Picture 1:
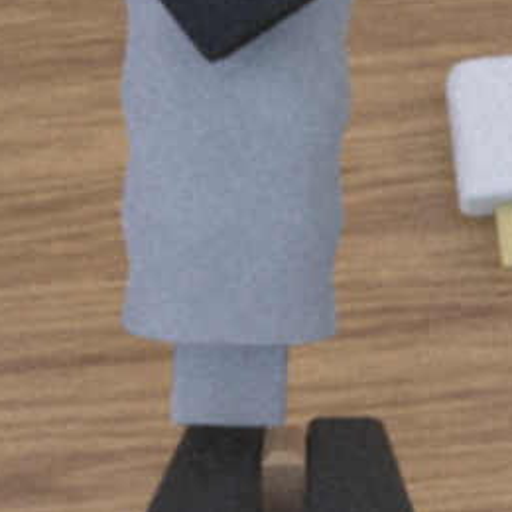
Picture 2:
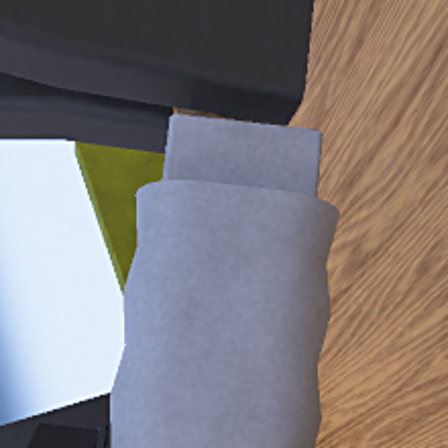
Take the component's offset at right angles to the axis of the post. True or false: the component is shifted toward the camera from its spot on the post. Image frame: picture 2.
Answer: True
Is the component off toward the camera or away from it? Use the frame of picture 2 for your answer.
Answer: toward
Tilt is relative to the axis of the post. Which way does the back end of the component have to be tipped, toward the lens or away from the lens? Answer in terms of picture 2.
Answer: Toward the lens
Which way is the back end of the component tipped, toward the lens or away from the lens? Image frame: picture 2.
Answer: Away from the lens
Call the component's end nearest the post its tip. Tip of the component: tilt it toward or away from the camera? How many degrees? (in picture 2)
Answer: Away, 2°
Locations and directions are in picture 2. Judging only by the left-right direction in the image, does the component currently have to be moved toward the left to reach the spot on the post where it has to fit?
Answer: Yes
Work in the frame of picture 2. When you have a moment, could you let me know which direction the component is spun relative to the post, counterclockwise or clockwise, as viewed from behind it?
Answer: Counterclockwise
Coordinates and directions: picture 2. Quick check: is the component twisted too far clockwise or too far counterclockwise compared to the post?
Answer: counterclockwise
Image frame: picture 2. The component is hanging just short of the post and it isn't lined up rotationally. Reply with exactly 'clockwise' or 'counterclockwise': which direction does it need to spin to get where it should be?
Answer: clockwise
